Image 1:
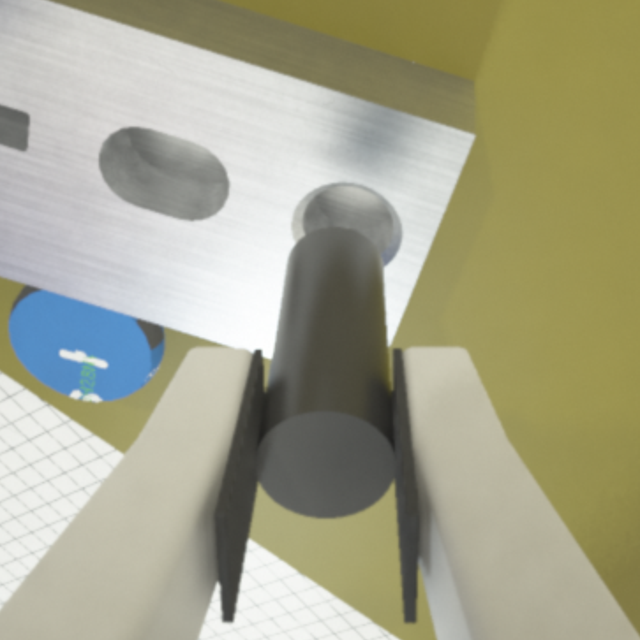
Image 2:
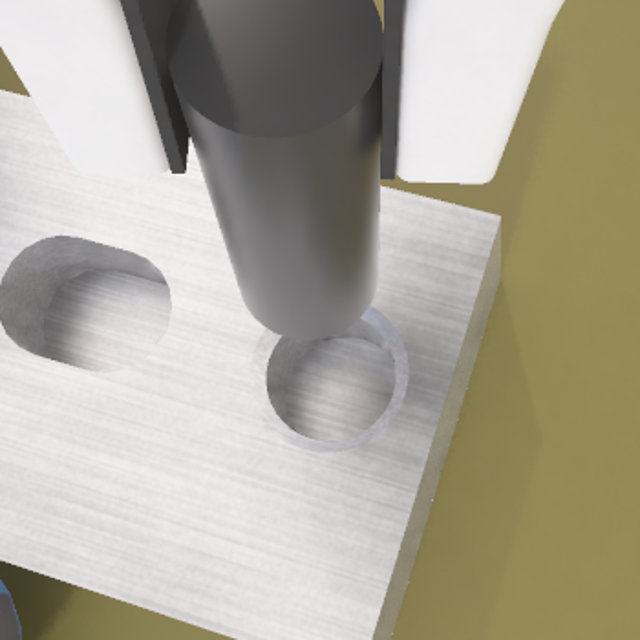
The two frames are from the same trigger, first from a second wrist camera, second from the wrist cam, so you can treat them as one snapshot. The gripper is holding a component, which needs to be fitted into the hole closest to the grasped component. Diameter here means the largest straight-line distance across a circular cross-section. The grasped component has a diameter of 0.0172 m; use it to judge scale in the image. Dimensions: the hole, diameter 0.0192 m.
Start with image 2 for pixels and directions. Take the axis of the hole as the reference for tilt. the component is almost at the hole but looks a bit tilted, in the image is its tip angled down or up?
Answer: its tip is angled down.
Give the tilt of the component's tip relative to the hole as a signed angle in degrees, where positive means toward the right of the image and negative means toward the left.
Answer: -7°
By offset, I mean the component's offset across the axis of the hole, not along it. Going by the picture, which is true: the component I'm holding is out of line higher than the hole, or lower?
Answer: higher
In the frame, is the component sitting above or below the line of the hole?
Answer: Above
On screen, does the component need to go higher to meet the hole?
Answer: No
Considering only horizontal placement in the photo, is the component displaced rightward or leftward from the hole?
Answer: It's displaced rightward.
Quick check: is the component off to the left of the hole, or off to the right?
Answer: It's off to the right.
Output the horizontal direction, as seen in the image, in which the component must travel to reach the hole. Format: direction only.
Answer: left
